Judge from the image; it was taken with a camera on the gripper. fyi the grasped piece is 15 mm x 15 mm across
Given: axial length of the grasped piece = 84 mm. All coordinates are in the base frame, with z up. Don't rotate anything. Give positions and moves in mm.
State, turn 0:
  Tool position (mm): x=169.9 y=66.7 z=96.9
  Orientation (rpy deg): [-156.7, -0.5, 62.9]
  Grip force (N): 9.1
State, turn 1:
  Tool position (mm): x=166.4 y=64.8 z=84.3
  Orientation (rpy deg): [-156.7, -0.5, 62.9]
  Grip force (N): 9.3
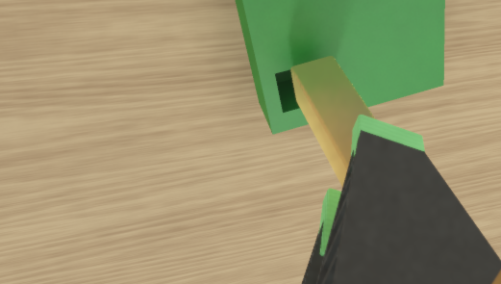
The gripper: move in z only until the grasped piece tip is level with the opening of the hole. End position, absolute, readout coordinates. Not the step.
x=166.4 y=64.8 z=77.0
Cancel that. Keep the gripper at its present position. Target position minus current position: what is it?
x=0.0 y=0.0 z=0.0
